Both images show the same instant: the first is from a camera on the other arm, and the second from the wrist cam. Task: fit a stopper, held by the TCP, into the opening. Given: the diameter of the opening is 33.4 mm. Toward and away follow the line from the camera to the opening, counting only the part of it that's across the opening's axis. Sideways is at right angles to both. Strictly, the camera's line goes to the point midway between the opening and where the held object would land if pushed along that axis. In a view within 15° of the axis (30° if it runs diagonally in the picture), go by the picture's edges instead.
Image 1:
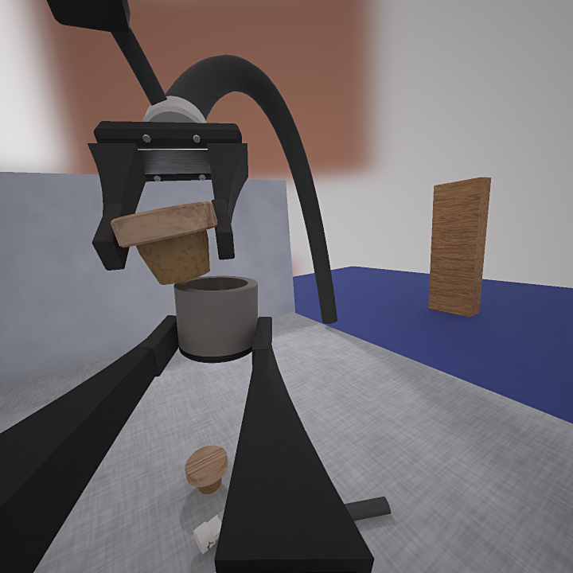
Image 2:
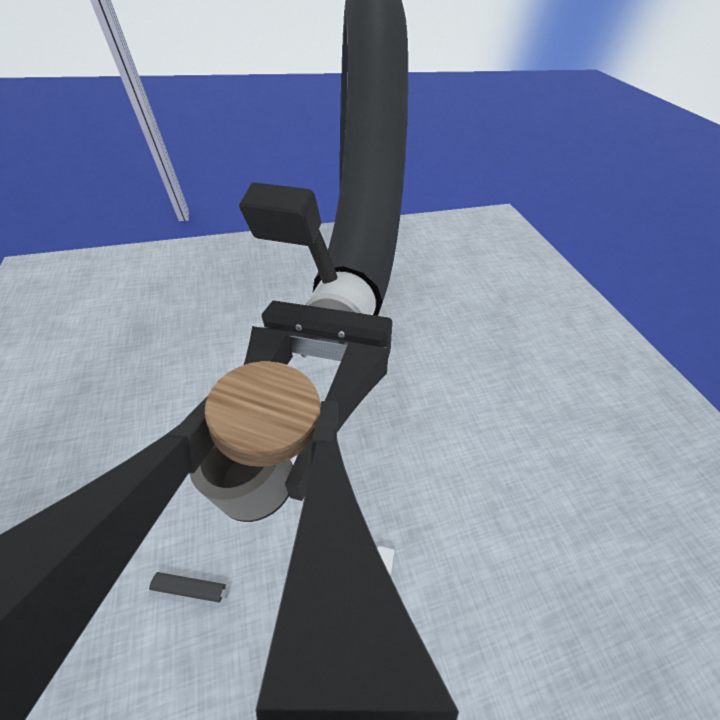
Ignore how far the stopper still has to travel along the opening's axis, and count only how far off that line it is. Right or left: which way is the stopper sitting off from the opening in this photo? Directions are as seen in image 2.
right
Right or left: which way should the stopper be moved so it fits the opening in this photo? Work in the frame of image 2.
left
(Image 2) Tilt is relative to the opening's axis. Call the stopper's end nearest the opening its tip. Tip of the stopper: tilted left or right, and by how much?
Left by 11°
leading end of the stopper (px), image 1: (185, 276)
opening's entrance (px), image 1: (217, 283)
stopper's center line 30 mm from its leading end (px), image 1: (165, 216)
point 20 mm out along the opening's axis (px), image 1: (215, 246)
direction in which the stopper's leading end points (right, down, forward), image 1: [0.20, 0.93, 0.31]
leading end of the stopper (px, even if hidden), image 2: (266, 439)
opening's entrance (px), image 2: (235, 453)
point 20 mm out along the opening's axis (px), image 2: (220, 434)
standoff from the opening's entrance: 5.1 mm
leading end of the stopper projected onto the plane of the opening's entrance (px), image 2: (269, 444)
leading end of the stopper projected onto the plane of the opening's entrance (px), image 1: (186, 286)
